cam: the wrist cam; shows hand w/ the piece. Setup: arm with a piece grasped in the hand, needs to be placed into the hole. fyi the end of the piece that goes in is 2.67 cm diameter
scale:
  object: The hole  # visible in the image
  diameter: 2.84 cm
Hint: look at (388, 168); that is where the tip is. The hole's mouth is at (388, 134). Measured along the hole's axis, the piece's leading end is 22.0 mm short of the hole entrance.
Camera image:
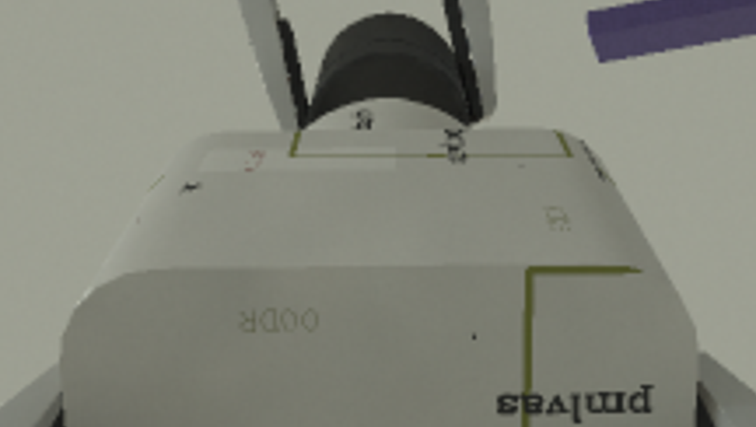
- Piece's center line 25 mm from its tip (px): (387, 216)
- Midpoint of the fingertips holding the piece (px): (384, 410)
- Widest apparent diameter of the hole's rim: 151 px
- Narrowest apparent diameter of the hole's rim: 145 px
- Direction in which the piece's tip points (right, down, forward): [-0.03, -0.29, 0.96]
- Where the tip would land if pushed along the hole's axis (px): (388, 133)
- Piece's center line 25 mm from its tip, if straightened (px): (387, 217)
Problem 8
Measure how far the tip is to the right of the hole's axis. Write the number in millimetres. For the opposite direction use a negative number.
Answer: 0.0
